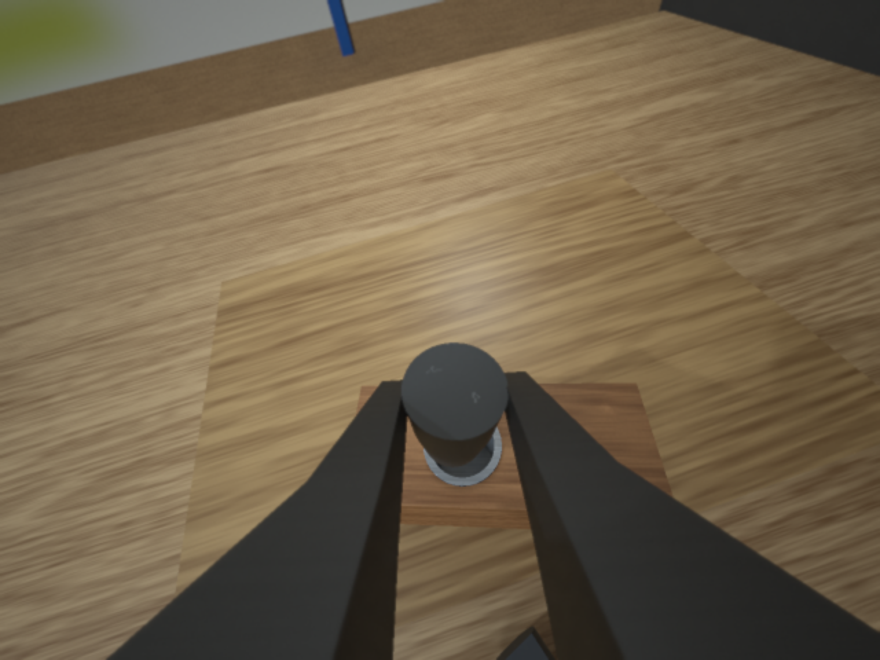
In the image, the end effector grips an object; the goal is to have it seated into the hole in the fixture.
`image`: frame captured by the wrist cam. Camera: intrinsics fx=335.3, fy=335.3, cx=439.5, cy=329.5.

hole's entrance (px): (462, 443)
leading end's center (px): (452, 435)
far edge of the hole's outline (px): (454, 413)
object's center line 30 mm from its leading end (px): (454, 392)
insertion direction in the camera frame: [0.12, 0.58, 0.80]
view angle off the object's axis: 19°
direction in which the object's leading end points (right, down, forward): [0.02, 0.59, 0.81]
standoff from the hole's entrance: 22.0 mm
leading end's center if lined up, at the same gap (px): (457, 421)
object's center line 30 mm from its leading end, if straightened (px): (440, 393)
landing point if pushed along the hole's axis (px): (458, 455)
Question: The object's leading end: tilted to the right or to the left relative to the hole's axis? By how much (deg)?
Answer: left, 6°
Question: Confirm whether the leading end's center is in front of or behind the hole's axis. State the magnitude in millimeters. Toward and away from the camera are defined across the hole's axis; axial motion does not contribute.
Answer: in front, 4.0 mm
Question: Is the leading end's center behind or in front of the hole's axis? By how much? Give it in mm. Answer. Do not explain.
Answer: in front, 4.0 mm
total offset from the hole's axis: 4.6 mm
